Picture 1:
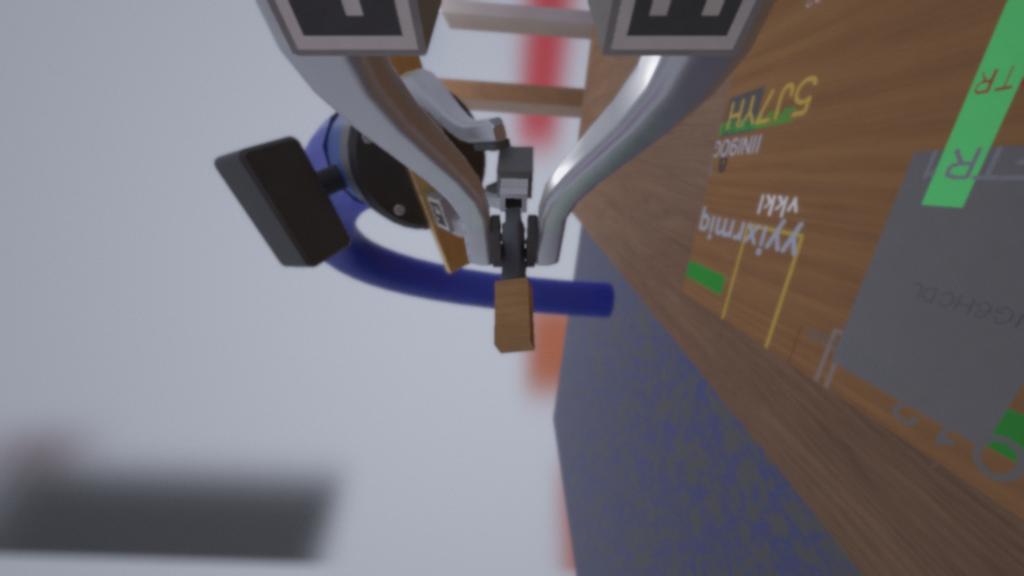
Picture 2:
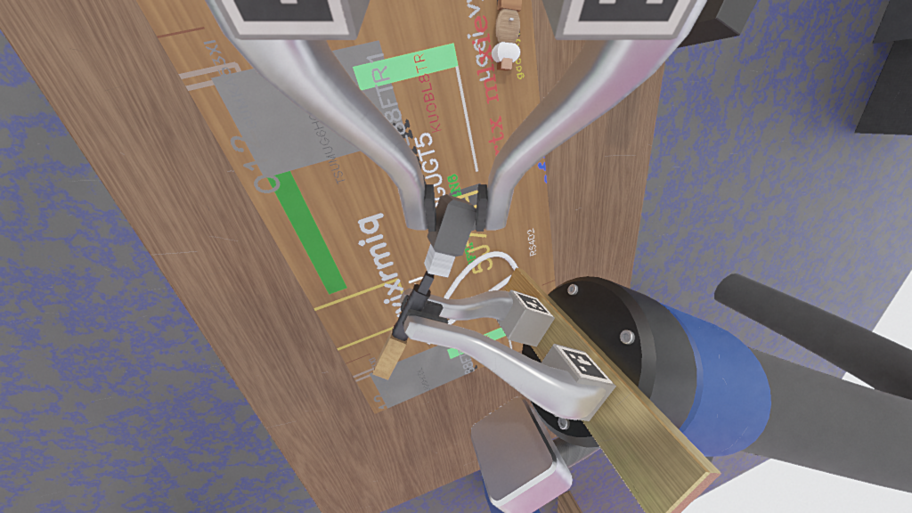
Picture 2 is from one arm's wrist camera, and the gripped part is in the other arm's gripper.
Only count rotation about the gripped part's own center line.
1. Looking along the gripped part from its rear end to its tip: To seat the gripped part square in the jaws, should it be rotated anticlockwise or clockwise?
Clockwise
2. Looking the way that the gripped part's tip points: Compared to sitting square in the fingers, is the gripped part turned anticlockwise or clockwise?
Anticlockwise
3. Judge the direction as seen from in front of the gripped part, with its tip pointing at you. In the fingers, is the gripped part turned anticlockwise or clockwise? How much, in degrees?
Clockwise, 13°
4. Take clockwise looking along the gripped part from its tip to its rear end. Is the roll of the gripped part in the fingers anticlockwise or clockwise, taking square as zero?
Clockwise
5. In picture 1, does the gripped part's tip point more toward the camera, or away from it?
Away
